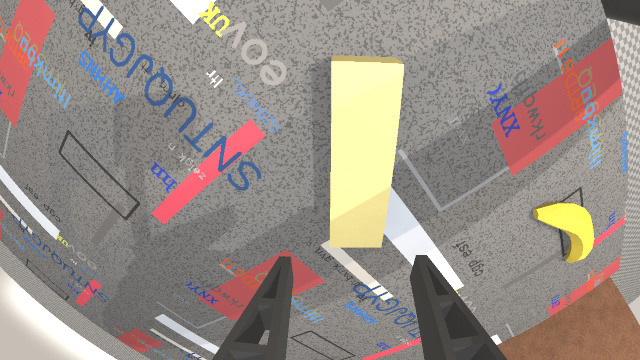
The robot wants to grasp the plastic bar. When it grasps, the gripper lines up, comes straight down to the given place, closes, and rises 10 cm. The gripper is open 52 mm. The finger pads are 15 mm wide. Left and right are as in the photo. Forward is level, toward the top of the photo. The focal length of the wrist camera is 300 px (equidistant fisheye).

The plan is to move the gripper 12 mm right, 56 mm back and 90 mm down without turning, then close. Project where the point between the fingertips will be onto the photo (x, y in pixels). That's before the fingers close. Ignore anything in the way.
[356, 229]

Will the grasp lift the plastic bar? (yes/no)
yes
